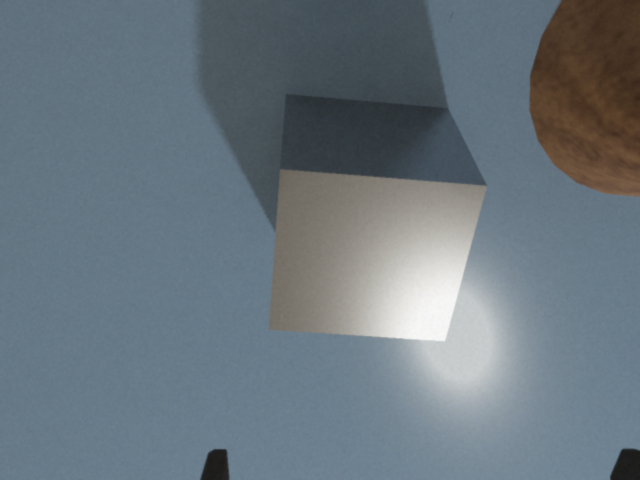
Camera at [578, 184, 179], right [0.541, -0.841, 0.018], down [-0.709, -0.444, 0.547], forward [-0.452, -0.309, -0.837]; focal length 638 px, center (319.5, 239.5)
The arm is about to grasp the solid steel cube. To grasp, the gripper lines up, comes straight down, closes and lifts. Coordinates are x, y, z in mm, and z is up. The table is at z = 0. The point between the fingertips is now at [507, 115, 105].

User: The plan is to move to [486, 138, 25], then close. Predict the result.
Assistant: A finger hits the solid steel cube on the way in.
